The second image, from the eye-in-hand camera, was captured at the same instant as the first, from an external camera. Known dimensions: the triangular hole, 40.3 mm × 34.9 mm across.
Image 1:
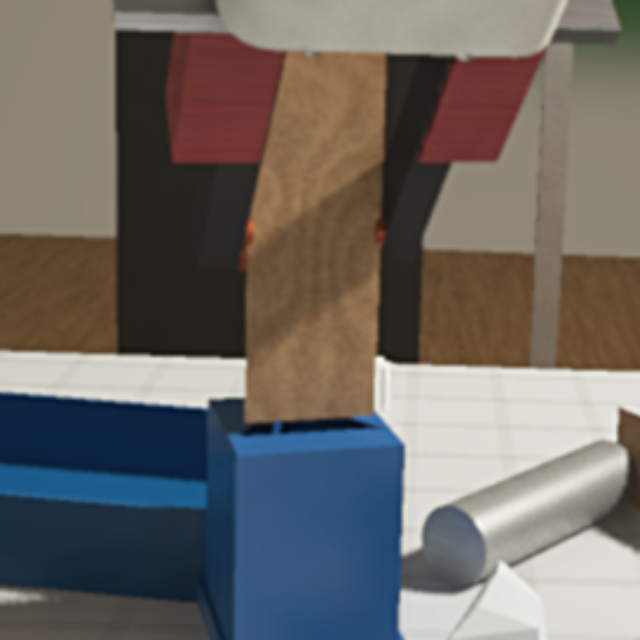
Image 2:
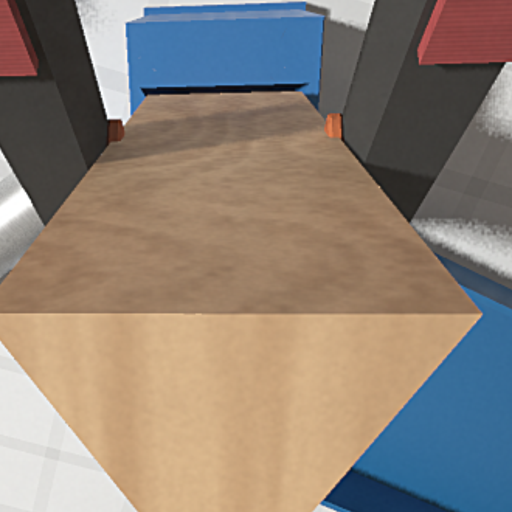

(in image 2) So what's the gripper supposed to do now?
It's lined up and straight, so push it straight in.
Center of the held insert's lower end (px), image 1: [302, 407]
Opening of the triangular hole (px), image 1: [302, 419]
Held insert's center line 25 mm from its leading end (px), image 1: [304, 321]
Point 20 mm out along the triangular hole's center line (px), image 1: [304, 351]
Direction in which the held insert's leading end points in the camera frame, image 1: [-0.05, 0.98, 0.20]
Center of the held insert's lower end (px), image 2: [223, 138]
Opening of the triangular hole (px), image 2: [223, 135]
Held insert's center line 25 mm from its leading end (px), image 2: [223, 161]
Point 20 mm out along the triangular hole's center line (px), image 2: [223, 153]
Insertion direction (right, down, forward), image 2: [0.07, -0.45, 0.89]
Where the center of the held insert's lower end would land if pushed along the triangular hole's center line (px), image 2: [223, 135]
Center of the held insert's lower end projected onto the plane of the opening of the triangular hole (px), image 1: [302, 419]
